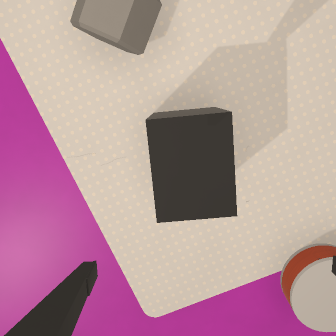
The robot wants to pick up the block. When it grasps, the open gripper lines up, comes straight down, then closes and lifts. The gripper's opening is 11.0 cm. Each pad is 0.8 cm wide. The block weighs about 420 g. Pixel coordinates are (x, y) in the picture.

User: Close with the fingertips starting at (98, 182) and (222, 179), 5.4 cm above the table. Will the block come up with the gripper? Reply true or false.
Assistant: false
